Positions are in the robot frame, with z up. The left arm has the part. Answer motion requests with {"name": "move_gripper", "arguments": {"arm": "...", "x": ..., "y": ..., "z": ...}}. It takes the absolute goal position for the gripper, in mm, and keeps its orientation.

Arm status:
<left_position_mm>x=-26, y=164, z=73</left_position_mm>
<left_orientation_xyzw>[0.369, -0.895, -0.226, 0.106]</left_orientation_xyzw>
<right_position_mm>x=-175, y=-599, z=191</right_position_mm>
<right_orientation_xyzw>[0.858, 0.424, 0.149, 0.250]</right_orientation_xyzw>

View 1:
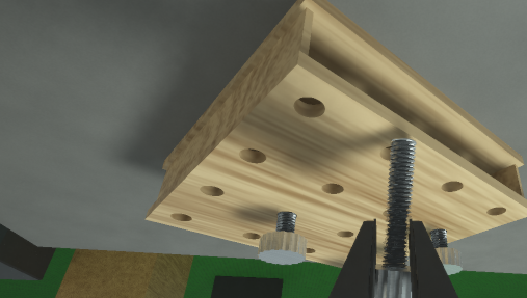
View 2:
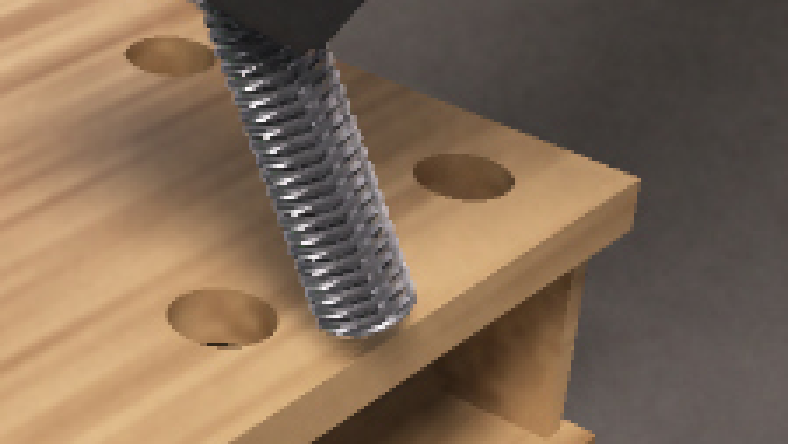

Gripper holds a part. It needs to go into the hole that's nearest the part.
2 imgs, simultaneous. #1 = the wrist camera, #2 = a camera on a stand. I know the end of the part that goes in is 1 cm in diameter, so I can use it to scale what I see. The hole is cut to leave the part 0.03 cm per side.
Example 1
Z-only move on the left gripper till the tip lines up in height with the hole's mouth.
{"name": "move_gripper", "arguments": {"arm": "left", "x": -26, "y": 164, "z": 70}}
